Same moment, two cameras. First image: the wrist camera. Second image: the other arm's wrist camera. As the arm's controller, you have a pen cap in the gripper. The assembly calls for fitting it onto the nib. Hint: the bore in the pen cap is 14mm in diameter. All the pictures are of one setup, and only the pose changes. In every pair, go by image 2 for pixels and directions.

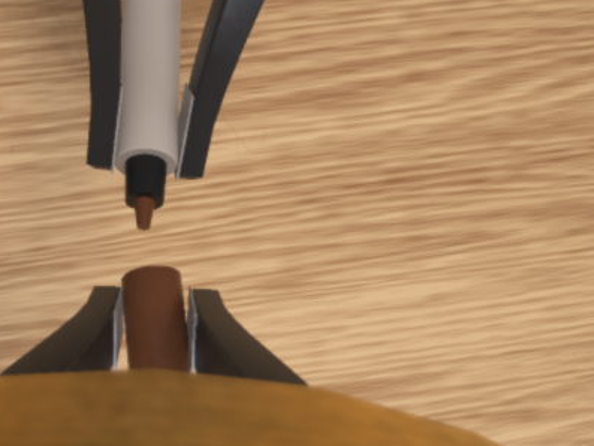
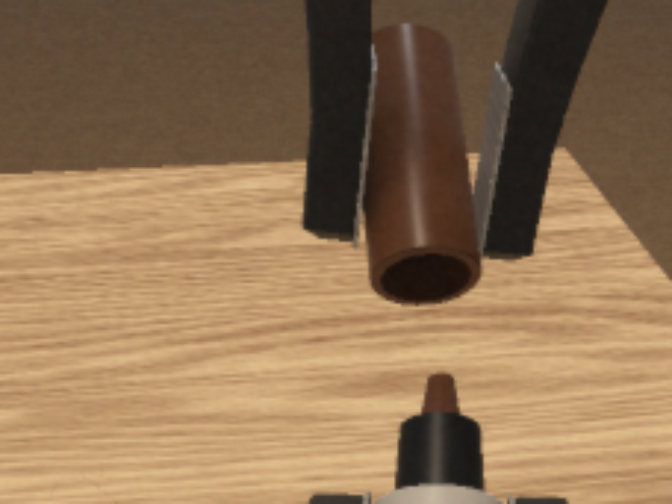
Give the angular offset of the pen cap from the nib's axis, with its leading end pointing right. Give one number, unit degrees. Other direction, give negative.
6
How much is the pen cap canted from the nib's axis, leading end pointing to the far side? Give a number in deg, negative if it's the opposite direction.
4
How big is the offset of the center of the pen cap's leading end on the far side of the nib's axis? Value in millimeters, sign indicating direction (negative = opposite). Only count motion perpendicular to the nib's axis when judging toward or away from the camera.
-2.2
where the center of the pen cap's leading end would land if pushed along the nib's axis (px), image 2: (424, 372)

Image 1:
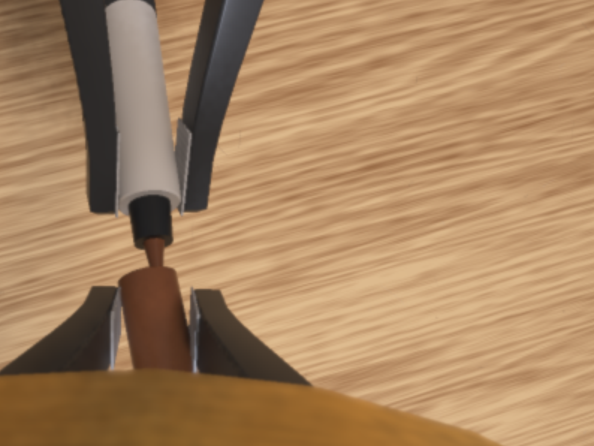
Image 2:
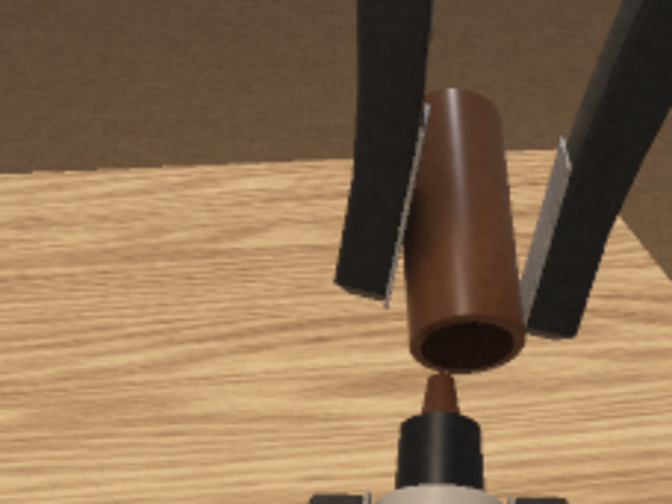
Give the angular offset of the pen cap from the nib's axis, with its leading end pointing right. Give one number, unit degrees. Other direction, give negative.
5
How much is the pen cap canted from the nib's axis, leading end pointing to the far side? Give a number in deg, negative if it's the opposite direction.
1
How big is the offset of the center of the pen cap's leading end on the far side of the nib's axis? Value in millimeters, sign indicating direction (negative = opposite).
-3.4
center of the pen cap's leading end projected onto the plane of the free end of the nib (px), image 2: (467, 368)

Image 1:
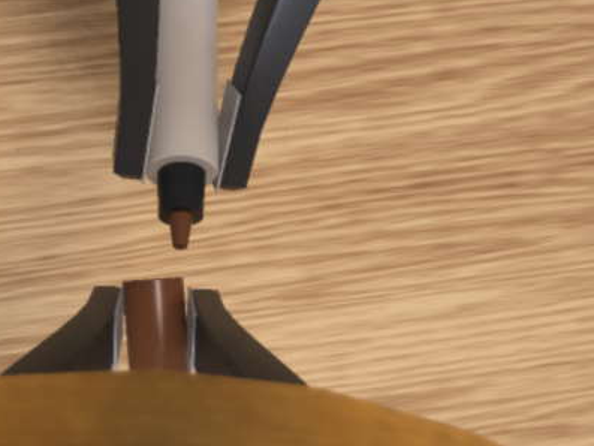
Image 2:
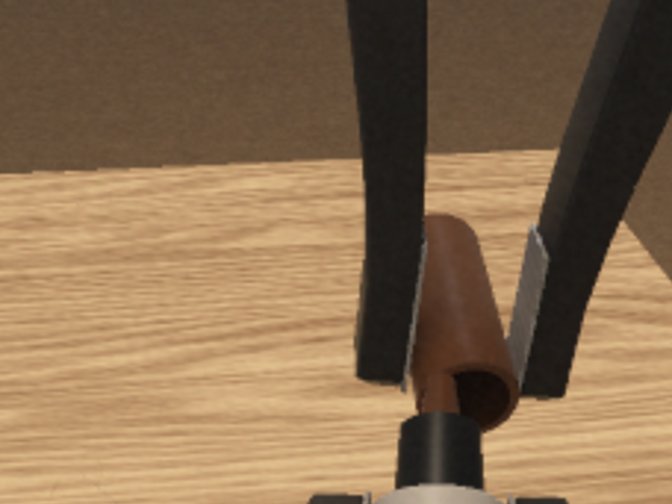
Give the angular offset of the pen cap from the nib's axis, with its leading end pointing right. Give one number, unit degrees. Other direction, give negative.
9
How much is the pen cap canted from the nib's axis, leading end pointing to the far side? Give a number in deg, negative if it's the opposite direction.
-18
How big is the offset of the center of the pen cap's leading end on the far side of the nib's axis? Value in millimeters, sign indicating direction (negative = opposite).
14.9
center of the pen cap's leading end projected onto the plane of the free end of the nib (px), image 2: (468, 424)

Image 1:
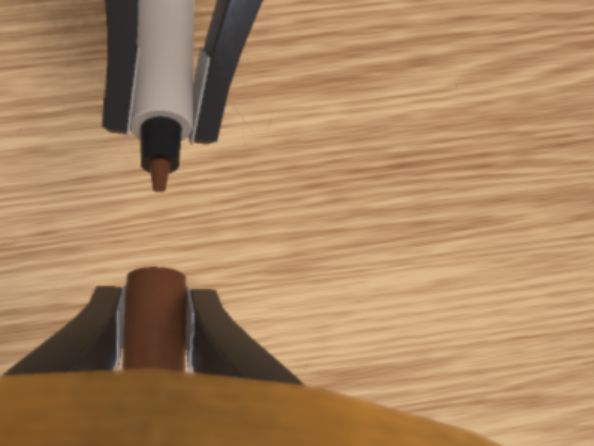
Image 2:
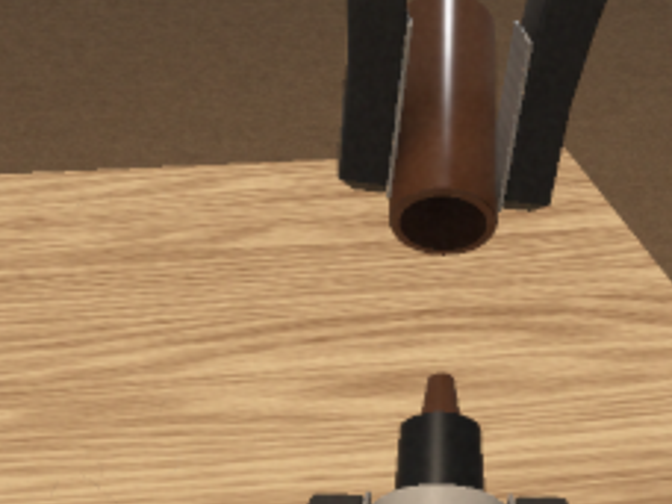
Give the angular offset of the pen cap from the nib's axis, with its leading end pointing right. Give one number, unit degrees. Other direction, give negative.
0
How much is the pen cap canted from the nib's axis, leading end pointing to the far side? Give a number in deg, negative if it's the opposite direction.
0
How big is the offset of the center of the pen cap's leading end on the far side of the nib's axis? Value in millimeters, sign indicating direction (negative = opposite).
0.0
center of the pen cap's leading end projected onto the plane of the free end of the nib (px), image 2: (441, 379)

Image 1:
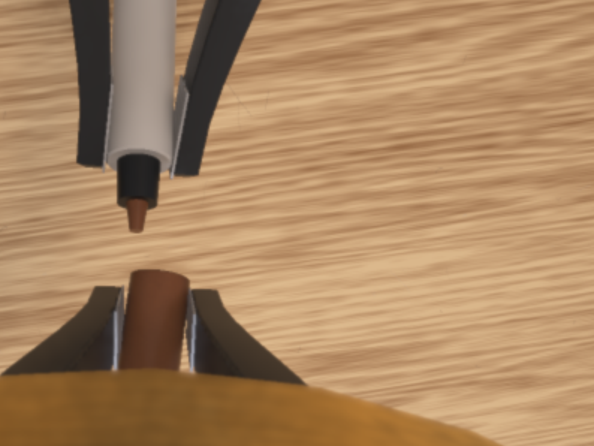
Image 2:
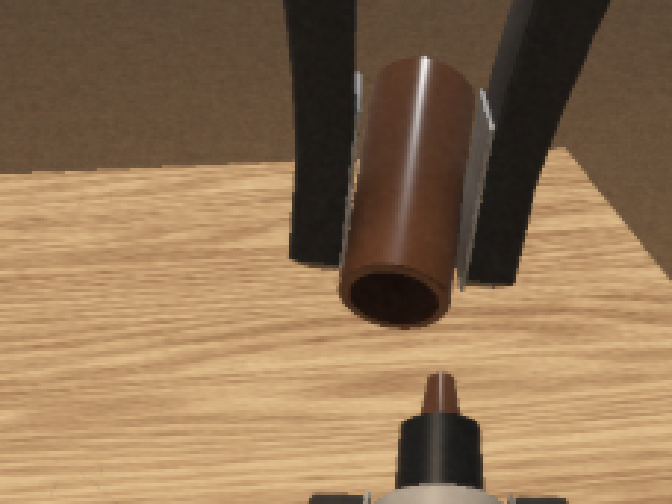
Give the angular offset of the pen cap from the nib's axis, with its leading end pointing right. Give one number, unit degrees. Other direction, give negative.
-5
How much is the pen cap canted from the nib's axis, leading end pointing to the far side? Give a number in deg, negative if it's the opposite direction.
-1
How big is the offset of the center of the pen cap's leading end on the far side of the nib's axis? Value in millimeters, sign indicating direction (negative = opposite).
-0.5
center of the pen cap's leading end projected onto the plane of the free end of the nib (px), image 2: (391, 376)

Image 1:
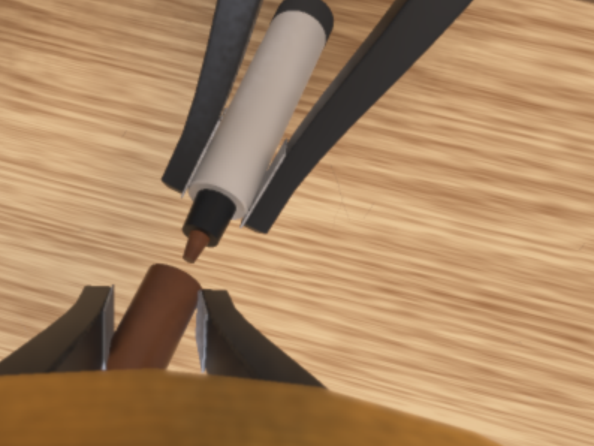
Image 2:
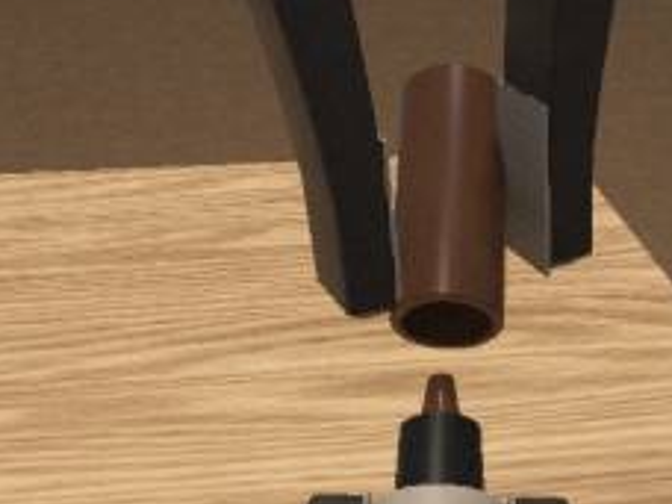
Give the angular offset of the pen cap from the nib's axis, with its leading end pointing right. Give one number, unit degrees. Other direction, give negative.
-1
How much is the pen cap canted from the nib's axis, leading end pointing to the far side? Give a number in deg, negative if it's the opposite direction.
4
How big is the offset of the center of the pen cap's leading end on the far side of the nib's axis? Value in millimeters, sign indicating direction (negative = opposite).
-2.3
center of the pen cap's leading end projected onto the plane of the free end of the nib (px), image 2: (446, 372)
